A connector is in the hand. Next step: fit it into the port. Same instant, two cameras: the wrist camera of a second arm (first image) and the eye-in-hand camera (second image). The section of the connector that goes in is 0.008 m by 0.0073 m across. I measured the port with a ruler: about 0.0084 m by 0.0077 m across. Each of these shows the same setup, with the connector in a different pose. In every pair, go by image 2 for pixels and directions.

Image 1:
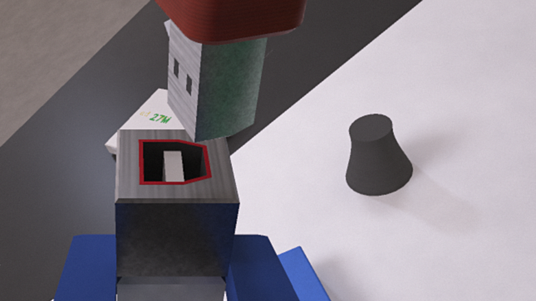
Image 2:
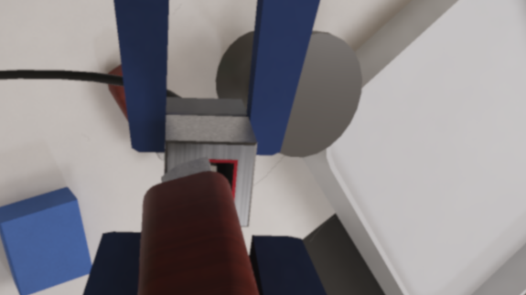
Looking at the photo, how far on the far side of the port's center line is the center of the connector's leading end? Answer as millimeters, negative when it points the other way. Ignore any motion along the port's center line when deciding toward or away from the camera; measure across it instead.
-4.2
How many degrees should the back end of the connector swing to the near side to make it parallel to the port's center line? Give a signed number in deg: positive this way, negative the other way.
-1
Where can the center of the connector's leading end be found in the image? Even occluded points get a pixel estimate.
[190, 186]

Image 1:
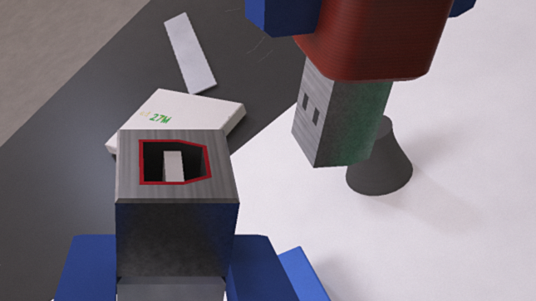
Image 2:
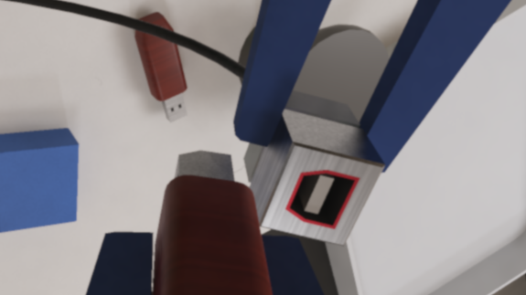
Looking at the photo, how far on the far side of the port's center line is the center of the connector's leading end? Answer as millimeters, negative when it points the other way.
-9.9
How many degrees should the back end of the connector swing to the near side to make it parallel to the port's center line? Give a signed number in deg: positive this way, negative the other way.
2
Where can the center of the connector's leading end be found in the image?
[200, 174]

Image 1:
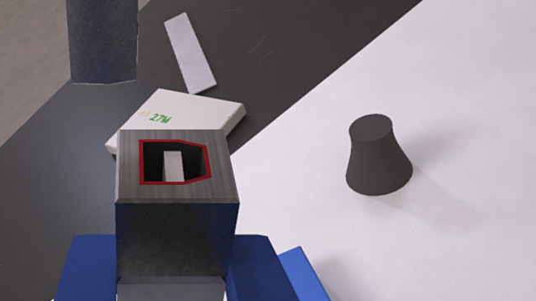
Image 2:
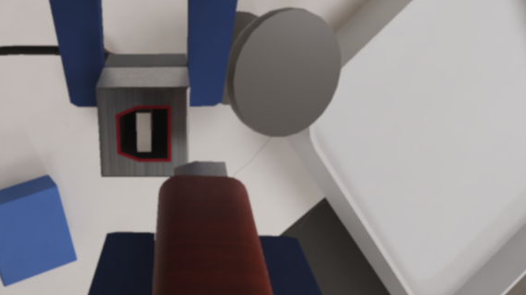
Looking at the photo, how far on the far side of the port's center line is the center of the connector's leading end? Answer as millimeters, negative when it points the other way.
4.5
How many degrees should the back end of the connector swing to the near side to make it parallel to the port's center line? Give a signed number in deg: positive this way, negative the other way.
0
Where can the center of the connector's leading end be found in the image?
[198, 185]

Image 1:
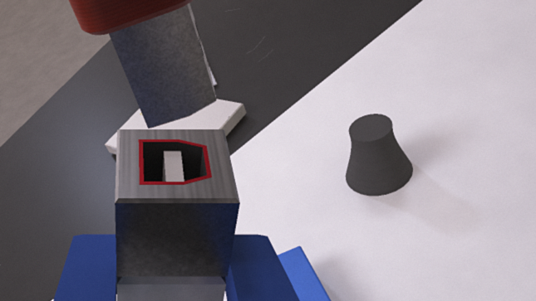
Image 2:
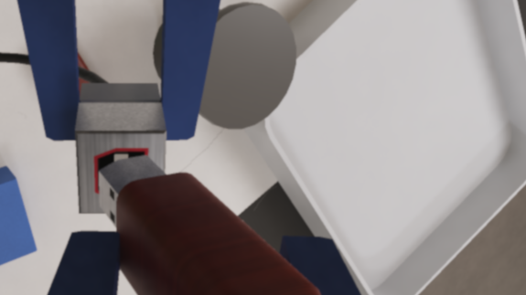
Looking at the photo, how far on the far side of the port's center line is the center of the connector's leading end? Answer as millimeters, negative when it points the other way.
-4.1
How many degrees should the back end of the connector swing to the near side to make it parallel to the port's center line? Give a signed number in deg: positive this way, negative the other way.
0
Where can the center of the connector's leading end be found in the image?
[122, 183]
